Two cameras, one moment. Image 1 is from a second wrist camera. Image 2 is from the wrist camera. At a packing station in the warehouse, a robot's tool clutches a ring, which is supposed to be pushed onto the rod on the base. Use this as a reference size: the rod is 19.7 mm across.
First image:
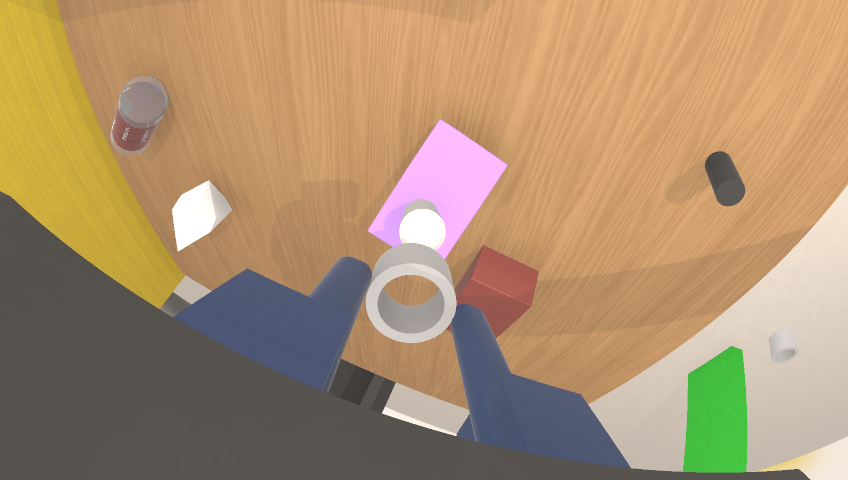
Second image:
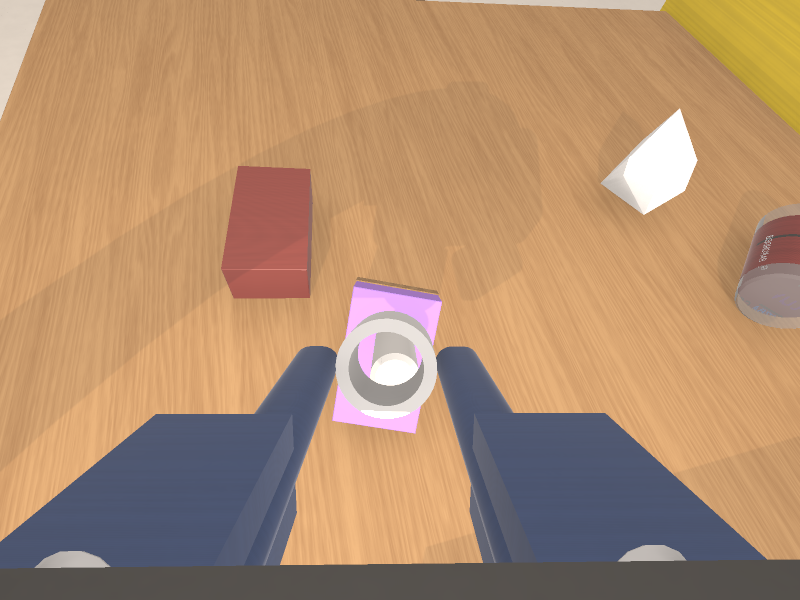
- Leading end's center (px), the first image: [411, 280]
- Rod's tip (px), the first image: [422, 232]
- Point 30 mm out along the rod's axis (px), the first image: [424, 248]
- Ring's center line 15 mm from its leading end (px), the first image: [411, 298]
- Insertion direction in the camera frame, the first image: [-0.02, -0.19, 0.98]
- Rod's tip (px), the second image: [394, 378]
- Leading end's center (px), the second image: [389, 354]
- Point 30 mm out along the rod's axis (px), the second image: [395, 415]
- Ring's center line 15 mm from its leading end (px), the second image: [387, 364]
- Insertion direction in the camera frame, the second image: [-0.02, -0.19, 0.98]
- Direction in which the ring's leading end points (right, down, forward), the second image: [0.03, -0.08, 1.00]
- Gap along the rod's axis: 16.6 mm
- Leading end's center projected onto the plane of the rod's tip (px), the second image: [390, 339]
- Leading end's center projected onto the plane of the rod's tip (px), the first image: [411, 268]

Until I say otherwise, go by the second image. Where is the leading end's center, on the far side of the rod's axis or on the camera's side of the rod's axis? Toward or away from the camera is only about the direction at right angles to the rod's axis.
Camera's side

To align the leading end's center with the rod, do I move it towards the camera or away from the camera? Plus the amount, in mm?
15.8 mm away

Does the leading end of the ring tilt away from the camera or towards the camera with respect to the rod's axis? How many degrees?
6° away

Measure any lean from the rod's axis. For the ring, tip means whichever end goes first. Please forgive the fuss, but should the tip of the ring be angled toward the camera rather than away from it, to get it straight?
Yes

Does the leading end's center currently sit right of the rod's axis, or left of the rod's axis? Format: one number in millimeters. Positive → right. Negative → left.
-1.8

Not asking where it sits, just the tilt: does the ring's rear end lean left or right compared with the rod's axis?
Left

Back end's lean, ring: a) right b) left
b
